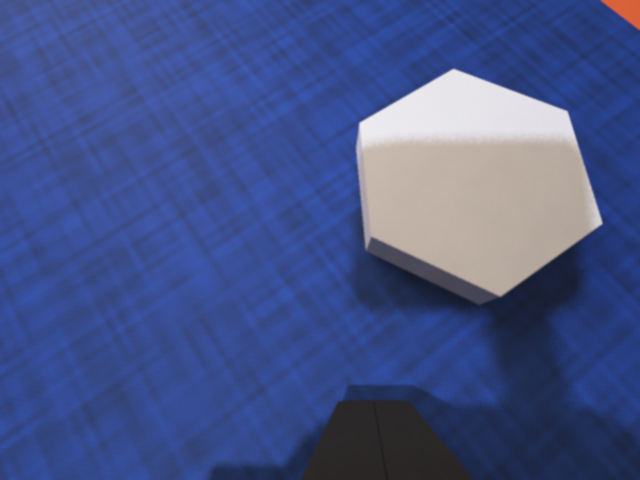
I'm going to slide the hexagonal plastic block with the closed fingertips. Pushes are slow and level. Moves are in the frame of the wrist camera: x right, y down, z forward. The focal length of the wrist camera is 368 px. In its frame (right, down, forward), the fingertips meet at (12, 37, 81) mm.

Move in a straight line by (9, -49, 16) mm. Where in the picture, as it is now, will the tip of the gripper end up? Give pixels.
(397, 192)

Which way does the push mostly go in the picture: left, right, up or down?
up

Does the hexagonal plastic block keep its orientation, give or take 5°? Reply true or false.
false

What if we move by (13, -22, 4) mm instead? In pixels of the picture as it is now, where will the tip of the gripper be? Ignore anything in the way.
(427, 304)
